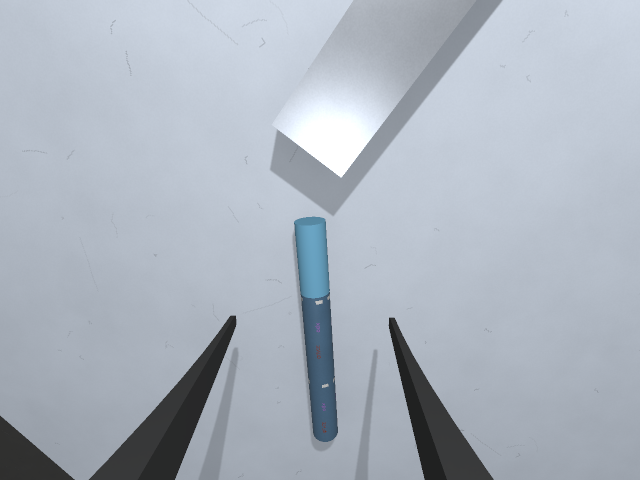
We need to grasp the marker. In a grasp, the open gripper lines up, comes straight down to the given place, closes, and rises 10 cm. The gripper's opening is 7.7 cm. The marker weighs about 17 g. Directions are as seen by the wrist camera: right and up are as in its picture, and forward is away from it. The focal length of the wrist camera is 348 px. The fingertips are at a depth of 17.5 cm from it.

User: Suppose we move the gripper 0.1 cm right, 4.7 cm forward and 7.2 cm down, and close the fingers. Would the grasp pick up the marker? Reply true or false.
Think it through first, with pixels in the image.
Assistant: Open fingertips: (255, 415) and (376, 417)
Their height above the table: 0.6 cm
Way in: clear.
The fingers overlap it by 1.0 cm from their tips.
Width at the pads: 1.5 cm
Once gripped, the pads press on it head-on.
Weight: about 17 g
Center of mass: (318, 337), 6.0 cm horizontally from the middle of where it's gripped
The pads can hold that.
Answer: true

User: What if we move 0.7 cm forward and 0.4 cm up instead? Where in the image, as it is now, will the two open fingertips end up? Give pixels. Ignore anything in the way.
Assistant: (239, 308) and (386, 310)

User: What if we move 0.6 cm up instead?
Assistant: (236, 306) and (388, 308)

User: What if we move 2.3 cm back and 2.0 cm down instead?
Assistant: (223, 376) and (399, 379)

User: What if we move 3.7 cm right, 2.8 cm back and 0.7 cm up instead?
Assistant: (306, 318) and (489, 320)
